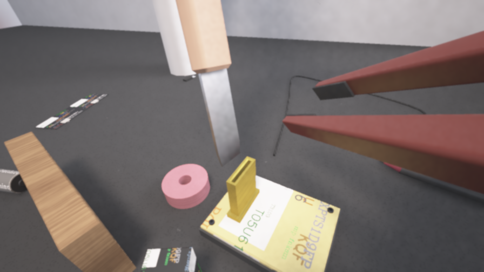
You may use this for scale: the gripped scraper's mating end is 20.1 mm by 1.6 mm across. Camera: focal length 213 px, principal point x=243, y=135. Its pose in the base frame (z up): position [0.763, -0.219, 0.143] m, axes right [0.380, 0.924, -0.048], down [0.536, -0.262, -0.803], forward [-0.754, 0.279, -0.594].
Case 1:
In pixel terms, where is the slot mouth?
x=241, y=169

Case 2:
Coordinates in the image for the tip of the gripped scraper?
x=231, y=159

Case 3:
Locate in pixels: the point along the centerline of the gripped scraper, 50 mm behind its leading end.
x=213, y=71

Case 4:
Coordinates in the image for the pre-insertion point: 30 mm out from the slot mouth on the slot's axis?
x=238, y=130

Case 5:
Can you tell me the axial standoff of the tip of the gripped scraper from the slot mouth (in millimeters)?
11.8 mm

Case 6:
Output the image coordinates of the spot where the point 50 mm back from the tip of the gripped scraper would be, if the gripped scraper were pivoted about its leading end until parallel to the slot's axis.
x=222, y=76

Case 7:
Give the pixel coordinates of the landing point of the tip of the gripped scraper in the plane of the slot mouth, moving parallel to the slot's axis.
x=232, y=173

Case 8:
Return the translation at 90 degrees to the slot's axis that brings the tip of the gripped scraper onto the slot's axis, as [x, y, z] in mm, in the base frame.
[-0.5, 6.1, 0.0]

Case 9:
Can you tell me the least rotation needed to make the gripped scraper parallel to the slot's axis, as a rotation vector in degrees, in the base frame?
[0, 18, 0]

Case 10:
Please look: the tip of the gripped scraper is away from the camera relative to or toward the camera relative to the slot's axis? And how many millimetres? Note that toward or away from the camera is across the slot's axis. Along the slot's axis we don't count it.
Toward, 2.3 mm

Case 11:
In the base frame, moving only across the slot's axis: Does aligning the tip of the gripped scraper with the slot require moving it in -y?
No

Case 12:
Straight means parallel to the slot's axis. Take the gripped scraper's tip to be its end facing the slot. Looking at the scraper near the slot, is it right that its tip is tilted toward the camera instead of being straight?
Yes

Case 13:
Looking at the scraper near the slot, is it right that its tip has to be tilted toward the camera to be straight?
No

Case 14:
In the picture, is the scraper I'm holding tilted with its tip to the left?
No

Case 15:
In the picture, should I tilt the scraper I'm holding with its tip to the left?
Yes

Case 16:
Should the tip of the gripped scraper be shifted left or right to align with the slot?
Right

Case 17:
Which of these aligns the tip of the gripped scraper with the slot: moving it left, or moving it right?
Right

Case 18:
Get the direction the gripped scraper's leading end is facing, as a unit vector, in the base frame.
[0.31, 0.00, -0.95]
